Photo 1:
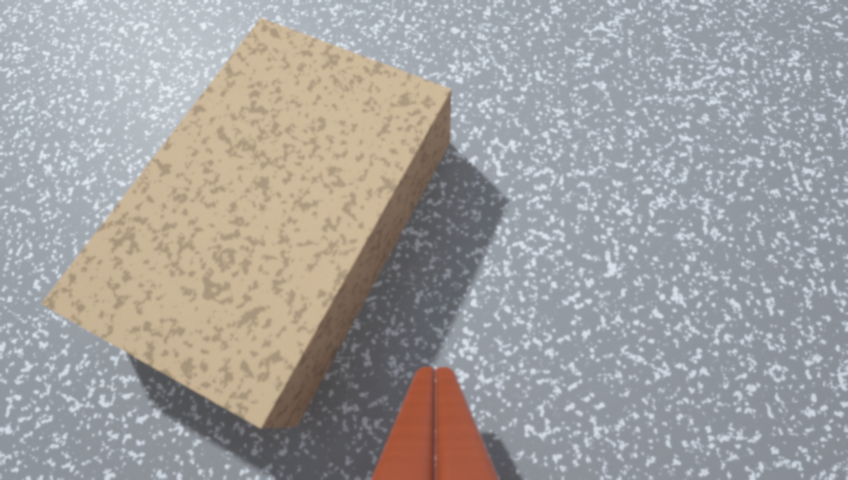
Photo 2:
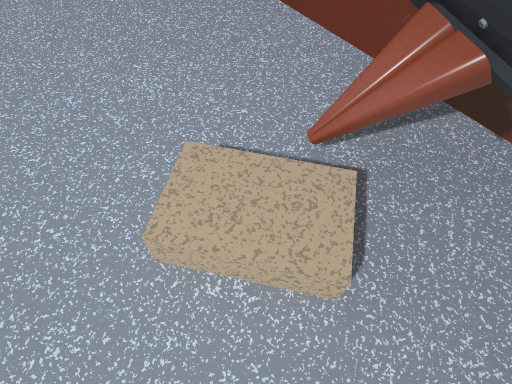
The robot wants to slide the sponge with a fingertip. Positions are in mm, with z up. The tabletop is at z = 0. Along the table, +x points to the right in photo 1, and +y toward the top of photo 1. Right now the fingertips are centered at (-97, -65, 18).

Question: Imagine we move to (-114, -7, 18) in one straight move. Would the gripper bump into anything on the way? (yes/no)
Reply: yes

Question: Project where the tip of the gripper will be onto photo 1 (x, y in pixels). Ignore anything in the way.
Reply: (377, 178)

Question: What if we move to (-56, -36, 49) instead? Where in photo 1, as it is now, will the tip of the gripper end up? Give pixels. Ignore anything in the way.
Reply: (617, 221)
